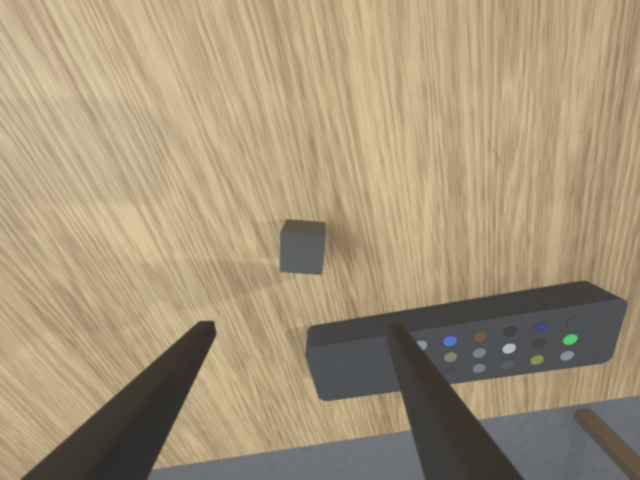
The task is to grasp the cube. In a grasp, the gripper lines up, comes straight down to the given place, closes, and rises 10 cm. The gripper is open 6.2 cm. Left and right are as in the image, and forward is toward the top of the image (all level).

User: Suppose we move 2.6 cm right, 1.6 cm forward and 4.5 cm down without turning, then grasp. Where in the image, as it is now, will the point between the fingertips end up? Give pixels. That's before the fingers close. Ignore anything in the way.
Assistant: (357, 242)

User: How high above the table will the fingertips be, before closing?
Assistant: 0.8 cm

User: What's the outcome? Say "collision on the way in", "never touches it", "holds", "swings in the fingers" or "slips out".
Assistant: collision on the way in

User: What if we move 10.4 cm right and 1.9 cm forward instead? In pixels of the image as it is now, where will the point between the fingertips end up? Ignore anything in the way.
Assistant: (616, 284)
